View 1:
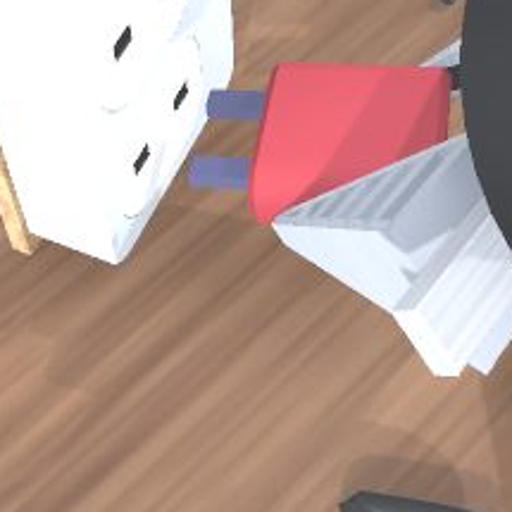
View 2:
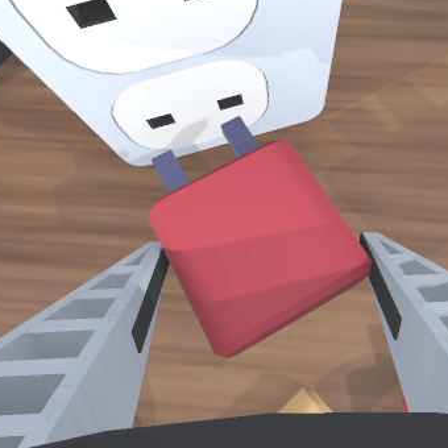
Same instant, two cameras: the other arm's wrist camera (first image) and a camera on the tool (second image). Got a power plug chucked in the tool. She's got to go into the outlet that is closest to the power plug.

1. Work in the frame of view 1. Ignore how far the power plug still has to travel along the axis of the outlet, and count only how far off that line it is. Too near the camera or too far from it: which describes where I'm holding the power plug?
Too near the camera.
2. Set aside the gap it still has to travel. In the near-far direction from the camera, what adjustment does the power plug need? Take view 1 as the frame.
Move it farther from the camera.
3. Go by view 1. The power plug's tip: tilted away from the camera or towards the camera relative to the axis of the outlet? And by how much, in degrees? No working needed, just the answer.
Towards, 4 degrees
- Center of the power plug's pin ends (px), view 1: [199, 136]
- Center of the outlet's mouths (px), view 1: [161, 127]
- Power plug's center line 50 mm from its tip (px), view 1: [409, 147]
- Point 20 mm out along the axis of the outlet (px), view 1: [235, 151]
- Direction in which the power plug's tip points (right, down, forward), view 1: [-0.97, -0.07, 0.25]
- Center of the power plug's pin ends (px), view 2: [197, 140]
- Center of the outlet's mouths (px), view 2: [195, 111]
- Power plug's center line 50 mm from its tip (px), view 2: [283, 287]
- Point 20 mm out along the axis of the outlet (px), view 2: [211, 170]
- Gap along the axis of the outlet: 11.3 mm
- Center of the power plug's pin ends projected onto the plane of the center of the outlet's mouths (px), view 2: [188, 106]
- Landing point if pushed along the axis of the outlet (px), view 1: [157, 122]
